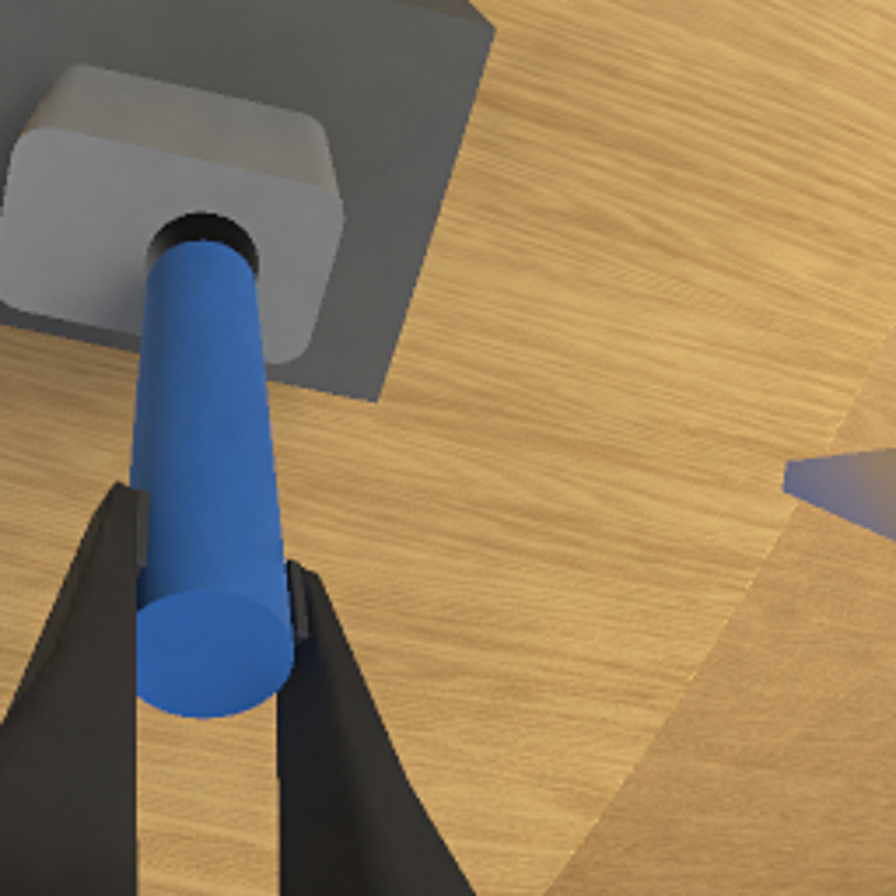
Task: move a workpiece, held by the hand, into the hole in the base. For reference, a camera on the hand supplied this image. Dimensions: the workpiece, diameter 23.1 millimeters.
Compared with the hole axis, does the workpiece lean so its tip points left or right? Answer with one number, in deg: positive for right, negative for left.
-2
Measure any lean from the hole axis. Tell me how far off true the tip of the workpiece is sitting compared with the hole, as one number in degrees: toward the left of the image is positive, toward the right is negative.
2°
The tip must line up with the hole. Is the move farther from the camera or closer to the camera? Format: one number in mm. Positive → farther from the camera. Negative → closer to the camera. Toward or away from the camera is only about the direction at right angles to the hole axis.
-1.2
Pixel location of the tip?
(200, 291)
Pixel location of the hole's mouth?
(202, 265)
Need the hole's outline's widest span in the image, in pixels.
114 px
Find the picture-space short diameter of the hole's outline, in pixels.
104 px
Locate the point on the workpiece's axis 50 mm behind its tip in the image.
(201, 417)
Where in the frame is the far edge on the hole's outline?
(198, 316)
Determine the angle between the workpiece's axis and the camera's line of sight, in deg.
26°
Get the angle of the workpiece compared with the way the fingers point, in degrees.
0°
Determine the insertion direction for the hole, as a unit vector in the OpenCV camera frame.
[0.01, -0.44, 0.90]
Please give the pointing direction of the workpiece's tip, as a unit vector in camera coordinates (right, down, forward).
[-0.03, -0.46, 0.89]
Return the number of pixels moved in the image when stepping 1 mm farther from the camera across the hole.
4.3
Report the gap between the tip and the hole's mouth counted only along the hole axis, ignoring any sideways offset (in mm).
10.8 mm
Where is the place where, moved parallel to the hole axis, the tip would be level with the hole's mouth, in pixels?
(202, 270)
